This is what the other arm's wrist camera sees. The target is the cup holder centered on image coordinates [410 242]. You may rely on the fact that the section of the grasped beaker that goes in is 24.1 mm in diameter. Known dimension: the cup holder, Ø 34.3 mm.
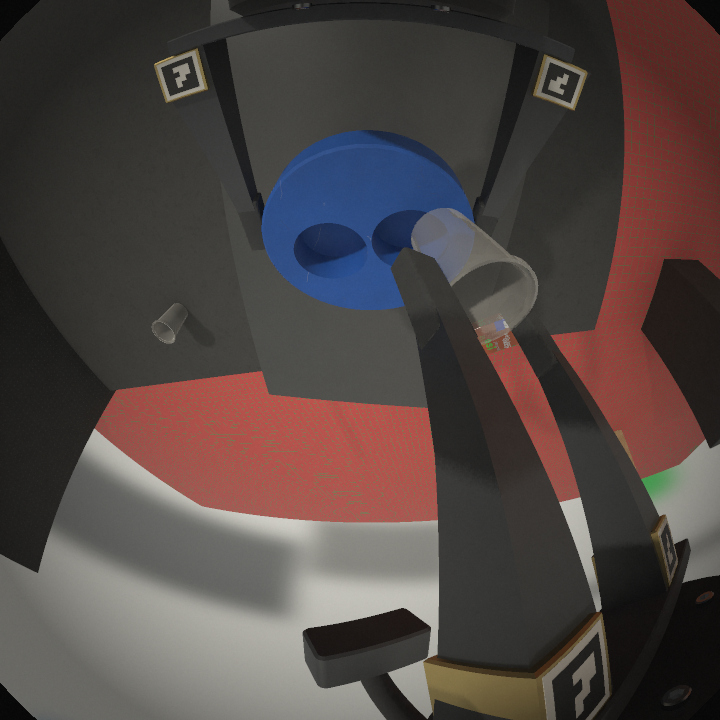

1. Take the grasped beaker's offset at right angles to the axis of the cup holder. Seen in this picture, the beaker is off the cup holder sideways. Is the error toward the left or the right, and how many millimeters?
Toward the right, 12.9 mm
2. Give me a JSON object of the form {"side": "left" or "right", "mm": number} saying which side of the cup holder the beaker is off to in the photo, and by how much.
{"side": "right", "mm": 12.9}
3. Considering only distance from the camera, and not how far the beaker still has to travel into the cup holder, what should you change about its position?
Move it farther from the camera
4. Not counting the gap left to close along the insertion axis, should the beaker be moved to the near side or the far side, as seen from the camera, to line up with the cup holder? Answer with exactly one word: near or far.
far
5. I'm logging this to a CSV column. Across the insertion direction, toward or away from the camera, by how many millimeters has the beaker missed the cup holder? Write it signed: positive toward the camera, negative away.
10.9
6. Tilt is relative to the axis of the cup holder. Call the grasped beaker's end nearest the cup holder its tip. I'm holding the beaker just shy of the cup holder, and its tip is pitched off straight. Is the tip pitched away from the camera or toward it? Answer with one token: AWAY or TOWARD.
AWAY
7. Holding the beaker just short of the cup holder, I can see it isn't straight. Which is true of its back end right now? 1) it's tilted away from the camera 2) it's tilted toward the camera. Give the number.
2
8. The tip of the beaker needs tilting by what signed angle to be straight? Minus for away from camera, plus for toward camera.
+6°
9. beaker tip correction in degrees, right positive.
13
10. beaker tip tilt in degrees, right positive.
-13
